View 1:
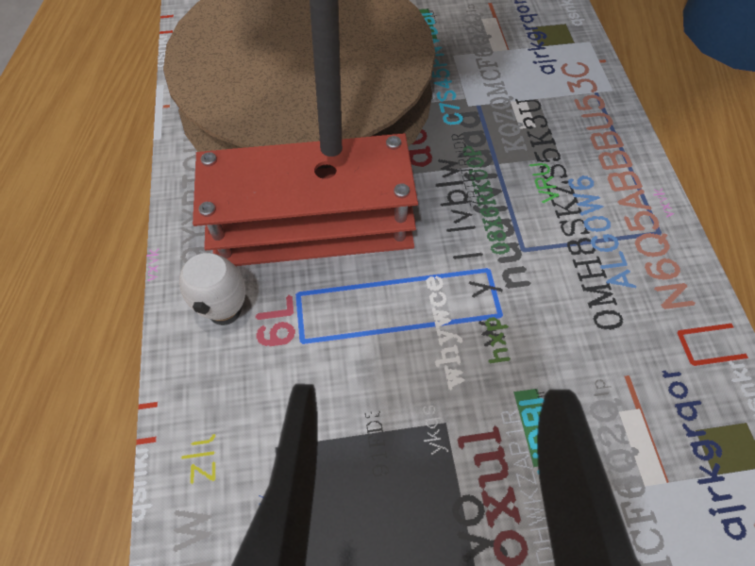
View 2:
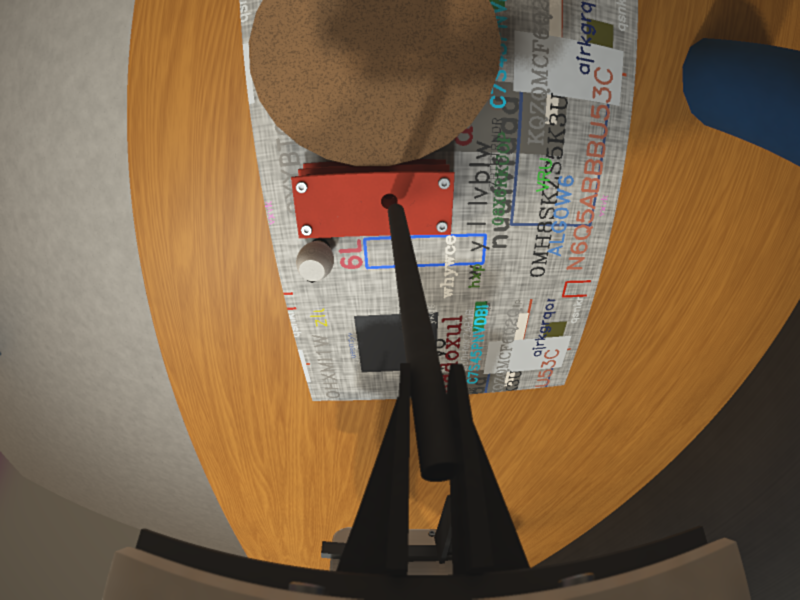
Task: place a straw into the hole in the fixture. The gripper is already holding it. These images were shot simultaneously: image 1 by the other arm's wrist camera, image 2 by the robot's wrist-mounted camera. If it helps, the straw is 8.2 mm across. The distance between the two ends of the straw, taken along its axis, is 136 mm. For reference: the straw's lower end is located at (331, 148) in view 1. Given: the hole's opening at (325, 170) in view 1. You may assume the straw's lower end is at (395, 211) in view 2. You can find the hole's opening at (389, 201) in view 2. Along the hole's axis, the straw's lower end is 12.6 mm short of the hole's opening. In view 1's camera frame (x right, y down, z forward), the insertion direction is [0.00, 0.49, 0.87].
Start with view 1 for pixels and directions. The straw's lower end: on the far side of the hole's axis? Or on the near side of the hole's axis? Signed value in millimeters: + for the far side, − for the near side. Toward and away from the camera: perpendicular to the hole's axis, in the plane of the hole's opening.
-1
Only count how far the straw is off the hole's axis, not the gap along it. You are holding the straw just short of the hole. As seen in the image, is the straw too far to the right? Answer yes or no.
Yes
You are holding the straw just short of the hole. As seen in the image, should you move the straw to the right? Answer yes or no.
No
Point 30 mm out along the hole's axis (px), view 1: (318, 112)
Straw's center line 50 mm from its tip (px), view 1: (325, 31)
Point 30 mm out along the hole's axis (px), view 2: (389, 223)
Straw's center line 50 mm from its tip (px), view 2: (404, 258)
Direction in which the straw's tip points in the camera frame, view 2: [-0.08, -0.57, 0.82]
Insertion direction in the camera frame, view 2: [-0.03, -0.57, 0.82]
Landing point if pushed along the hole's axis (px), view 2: (395, 202)
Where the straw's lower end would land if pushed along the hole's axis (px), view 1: (333, 170)
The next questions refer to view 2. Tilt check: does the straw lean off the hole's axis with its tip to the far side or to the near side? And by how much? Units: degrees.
0°
